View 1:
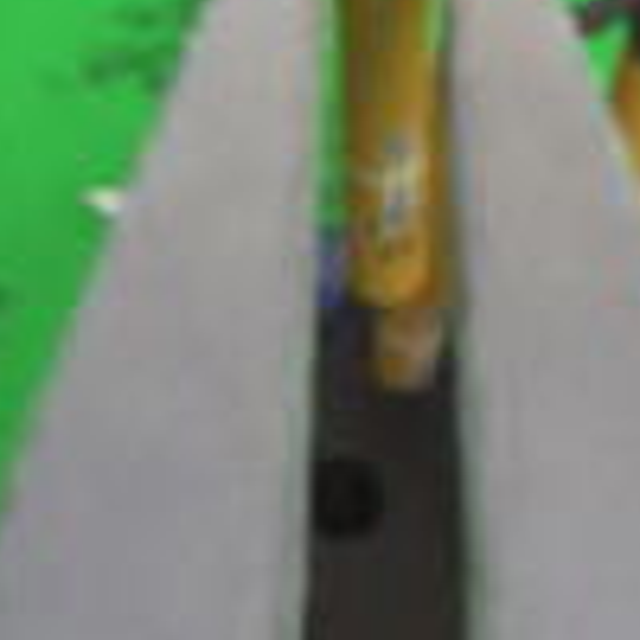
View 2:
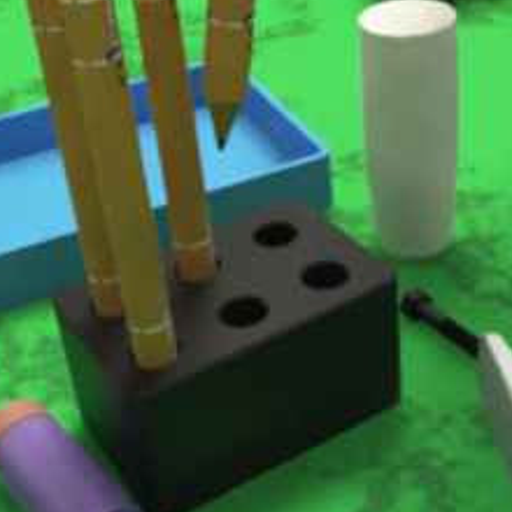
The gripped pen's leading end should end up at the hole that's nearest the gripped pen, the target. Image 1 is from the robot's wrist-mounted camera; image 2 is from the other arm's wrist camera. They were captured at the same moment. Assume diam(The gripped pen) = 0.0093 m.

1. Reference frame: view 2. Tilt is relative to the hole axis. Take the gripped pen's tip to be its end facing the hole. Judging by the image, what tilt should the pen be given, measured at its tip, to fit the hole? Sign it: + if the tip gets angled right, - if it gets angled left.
10.8°
